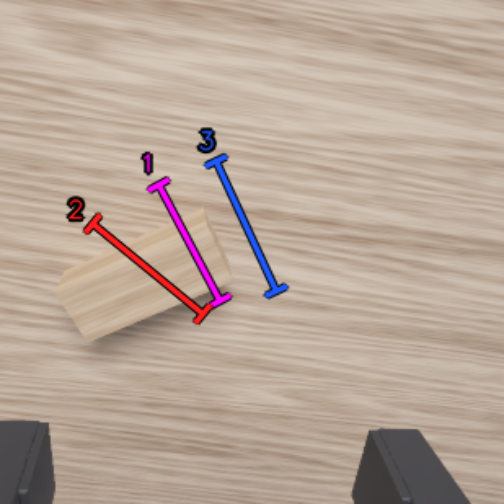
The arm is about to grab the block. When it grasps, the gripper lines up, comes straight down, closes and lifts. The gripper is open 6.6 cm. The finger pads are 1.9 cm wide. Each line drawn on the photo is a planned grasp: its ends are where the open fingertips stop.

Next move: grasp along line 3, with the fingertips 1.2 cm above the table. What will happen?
The fingers miss it, and close on air.
